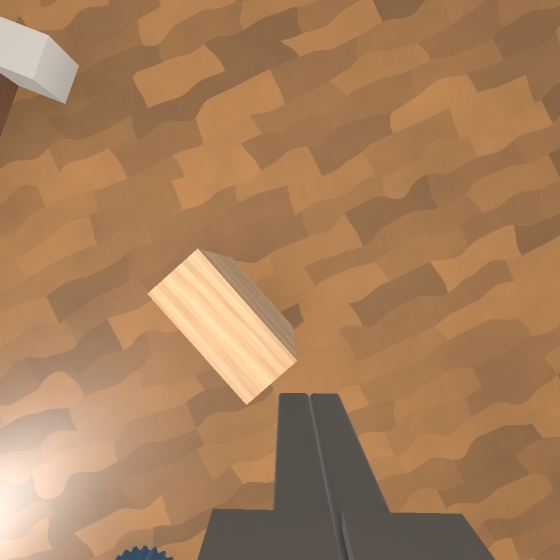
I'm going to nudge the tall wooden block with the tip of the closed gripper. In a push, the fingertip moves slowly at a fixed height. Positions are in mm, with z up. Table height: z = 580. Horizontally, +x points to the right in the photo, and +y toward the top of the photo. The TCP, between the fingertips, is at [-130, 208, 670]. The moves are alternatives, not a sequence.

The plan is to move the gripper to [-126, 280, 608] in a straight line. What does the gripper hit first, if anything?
The tall wooden block

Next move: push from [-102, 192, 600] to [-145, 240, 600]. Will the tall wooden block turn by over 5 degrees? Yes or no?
Yes
